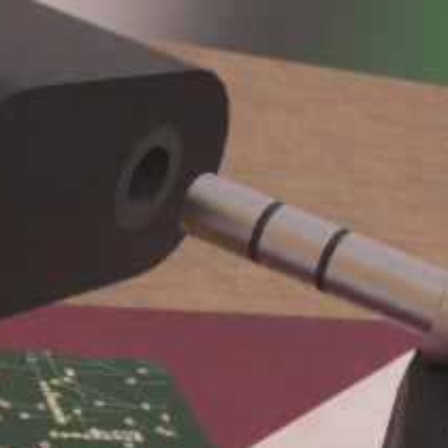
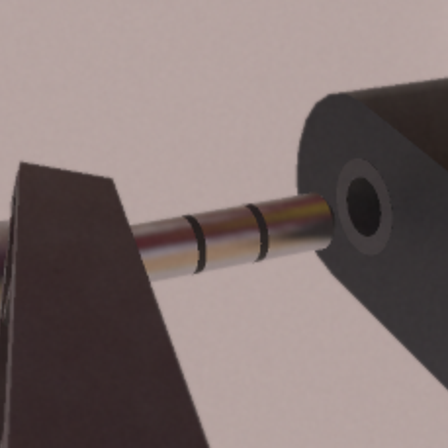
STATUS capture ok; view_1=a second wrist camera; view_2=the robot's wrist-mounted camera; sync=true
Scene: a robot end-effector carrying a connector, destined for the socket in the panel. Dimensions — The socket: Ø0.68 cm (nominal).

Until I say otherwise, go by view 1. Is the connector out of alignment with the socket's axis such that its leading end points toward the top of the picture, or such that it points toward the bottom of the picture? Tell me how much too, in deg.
down, 1°
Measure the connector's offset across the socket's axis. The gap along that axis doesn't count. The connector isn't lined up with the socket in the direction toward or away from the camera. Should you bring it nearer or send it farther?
Farther
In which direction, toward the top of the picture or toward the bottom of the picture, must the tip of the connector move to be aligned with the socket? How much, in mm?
0 mm
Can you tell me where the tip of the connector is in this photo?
(190,199)
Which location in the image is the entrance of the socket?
(148,177)
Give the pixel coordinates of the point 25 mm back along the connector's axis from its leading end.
(410,292)
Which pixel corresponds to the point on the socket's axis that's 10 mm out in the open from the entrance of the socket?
(230,213)
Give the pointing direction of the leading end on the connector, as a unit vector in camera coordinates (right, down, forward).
[-0.89, -0.30, 0.34]
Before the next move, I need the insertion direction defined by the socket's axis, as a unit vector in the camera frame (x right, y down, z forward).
[-0.89, -0.31, 0.34]
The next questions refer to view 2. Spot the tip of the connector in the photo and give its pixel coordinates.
(324,219)
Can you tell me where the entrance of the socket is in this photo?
(363,206)
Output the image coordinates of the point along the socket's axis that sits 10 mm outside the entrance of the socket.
(287,220)
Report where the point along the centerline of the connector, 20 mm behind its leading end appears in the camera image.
(163,249)
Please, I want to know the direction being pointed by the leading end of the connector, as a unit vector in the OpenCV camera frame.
[0.92, -0.14, 0.38]
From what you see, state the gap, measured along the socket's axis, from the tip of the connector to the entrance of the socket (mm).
6 mm
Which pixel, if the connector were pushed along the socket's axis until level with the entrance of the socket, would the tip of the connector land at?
(368,211)
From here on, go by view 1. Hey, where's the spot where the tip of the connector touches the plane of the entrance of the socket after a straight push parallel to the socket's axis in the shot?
(142,179)
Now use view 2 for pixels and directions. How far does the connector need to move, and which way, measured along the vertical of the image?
1 mm toward the top
